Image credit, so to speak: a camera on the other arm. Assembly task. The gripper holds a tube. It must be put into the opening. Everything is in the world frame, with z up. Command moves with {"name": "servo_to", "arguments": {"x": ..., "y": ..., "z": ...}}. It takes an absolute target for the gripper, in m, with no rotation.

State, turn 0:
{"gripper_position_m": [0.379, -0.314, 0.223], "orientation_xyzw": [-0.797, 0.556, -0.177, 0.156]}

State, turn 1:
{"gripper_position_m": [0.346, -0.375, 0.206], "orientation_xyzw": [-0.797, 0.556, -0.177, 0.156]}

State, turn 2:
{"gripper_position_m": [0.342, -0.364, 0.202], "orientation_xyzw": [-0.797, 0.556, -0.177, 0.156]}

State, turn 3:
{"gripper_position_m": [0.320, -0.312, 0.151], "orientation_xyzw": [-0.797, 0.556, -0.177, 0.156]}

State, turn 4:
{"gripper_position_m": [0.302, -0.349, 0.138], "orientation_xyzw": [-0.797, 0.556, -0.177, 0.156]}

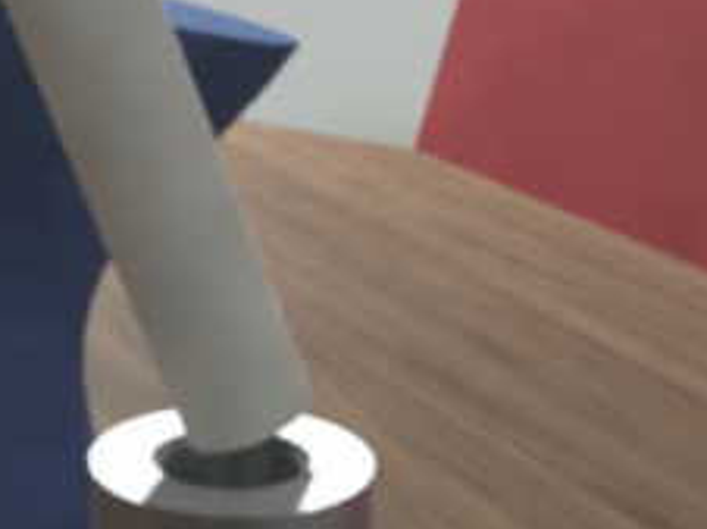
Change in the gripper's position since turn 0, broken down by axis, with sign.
[-0.077, -0.035, -0.085]
